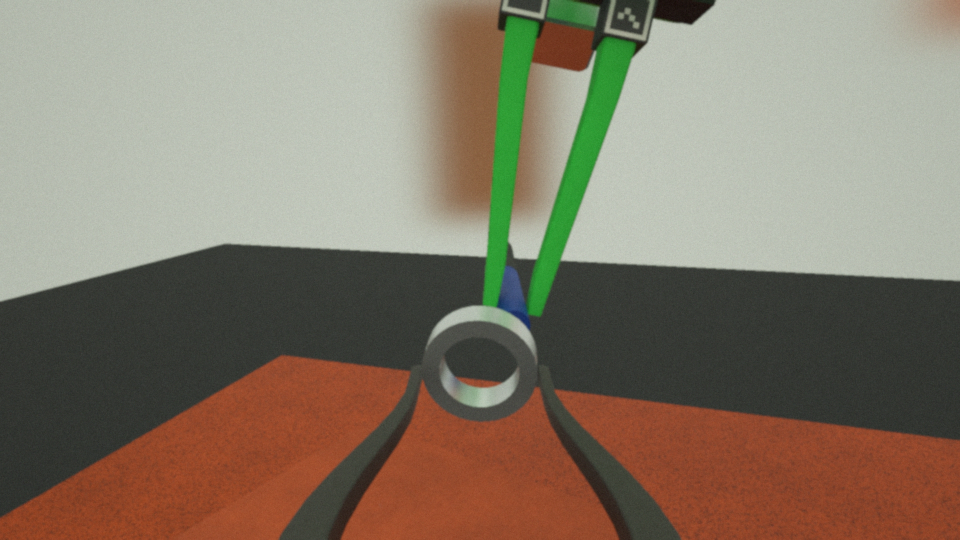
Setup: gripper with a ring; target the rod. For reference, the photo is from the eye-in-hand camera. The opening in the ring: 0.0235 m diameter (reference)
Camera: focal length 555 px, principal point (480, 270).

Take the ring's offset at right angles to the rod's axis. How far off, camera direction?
1 mm too close to the camera.

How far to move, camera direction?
1 mm away from the camera.

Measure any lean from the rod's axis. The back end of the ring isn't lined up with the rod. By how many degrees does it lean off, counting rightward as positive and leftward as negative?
-4.8°

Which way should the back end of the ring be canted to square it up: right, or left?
It should be canted right.

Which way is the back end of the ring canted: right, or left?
It's canted left.

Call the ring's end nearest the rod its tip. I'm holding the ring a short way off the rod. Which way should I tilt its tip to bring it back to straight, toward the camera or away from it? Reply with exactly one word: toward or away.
away

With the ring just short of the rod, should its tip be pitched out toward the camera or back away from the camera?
Back away from the camera

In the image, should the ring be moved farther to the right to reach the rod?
Yes

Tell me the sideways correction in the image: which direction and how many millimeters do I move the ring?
Right, 12 mm
